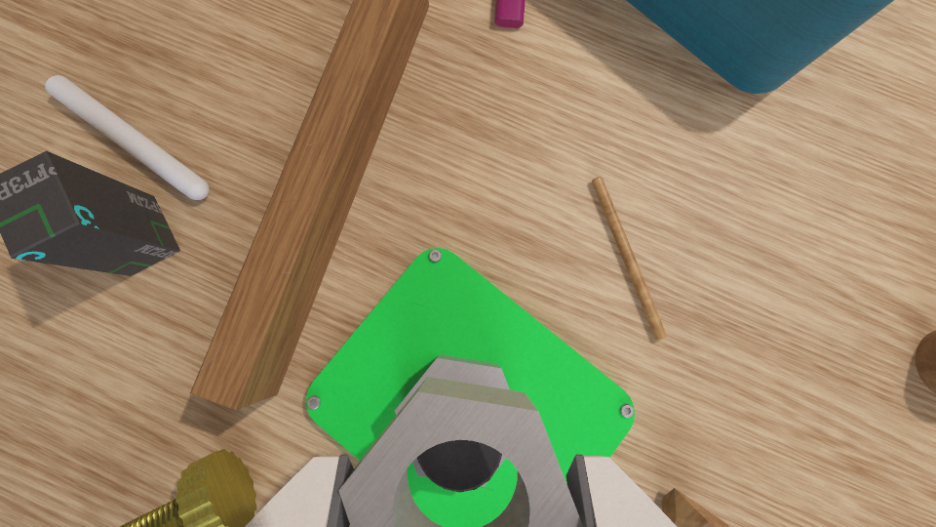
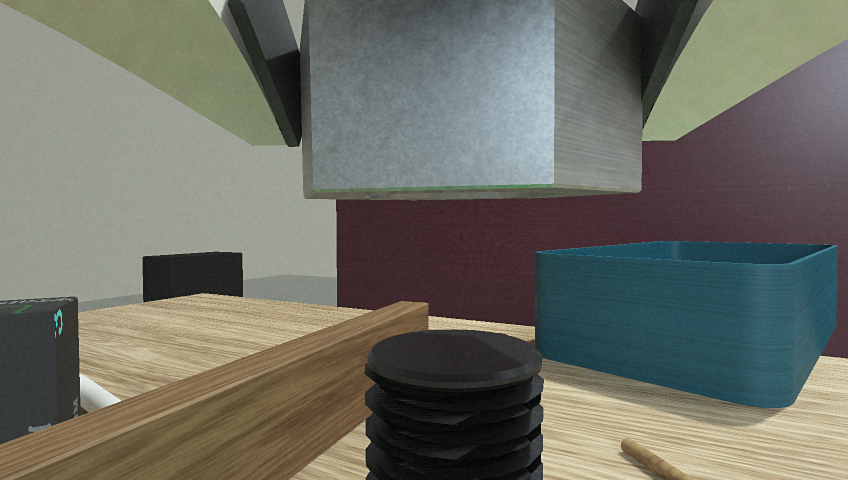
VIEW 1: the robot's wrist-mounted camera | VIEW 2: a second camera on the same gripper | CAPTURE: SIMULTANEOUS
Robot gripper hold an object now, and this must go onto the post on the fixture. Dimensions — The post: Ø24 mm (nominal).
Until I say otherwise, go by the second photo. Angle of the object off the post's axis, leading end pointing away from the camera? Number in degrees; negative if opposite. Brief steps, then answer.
Leading end at [459, 196]
20 mm back along its center line: [457, 39]
If it were straight, that would be at [459, 41]
The difference has a component of 1.6 px closer to the camera
At about 3.05 px/mm, that's 1.6 / 3.05 = 0.5 mm
Its rear end leans asin(0.5 / 20) = 1° that way, so its leading end points farther from the camera
So: 1
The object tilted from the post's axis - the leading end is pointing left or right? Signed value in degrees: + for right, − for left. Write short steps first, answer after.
Leading end at [459, 196]
20 mm back along its center line: [457, 39]
If it were straight, that would be at [459, 41]
The difference has a component of 1.3 px left
At about 7.77 px/mm, that's 1.3 / 7.77 = 0.2 mm
Its rear end leans asin(0.2 / 20) = 1° that way, so its leading end points right
So: 1
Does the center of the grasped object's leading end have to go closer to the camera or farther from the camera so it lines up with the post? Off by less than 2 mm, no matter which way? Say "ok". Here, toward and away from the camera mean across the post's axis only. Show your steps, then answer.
The second photo: leading end at [459, 196], post at [453, 348]
The first photo: leading end at [462, 472], post at [459, 446]
Let g be the gap along the axis, d the offset away from the second photo's camera, and s the offset to the right in the second photo
s ≈ 0.7 mm
In the second photo it looks 19.3 mm out along the axis: 0.96 g + 0.26 d = 19.3
In the first photo it looks 5.3 mm out along the axis: 0.24 g - 0.97 d - 0.02 s = 5.3
Solving: g = 20.2 mm, d = -0.5 mm
So: ok
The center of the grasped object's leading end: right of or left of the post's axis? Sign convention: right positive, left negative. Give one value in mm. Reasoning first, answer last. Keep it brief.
Leading end at [459, 196], post at [453, 348]
Gap along the axis ≈ 20.2 mm
Pushed straight on, it lands at [459, 349]
Its miss has a component of 5.5 px right
Scale that way ≈ 7.54 px/mm
Offset = 5.5 / 7.54 = 0.7 mm
So: 0.7
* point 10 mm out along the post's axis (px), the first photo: [459, 456]
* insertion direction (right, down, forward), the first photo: [-0.01, 0.13, 0.99]
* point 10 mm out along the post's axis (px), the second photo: [453, 273]
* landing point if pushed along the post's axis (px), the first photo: [462, 448]
